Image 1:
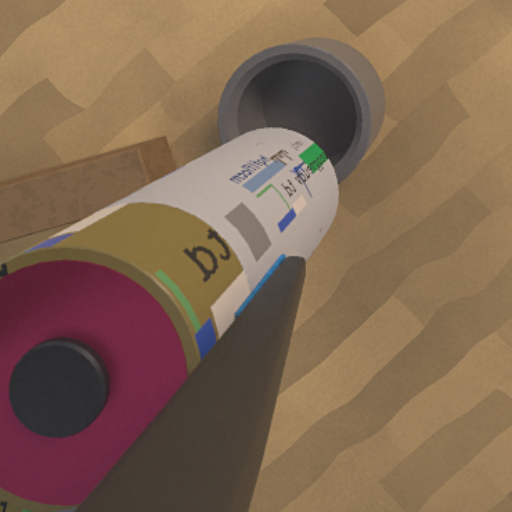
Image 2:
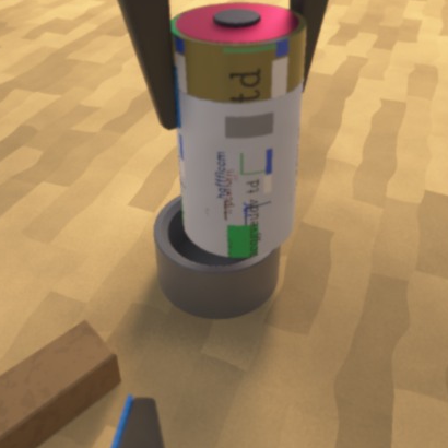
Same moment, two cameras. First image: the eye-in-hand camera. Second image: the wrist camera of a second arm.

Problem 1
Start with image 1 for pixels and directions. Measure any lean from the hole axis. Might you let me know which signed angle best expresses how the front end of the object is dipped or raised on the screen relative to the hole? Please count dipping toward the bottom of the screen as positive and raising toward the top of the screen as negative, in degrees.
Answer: +2°
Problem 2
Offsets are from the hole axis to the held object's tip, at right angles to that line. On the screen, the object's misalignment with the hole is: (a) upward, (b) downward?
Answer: (b) downward
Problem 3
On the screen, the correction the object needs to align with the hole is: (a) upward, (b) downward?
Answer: (a) upward
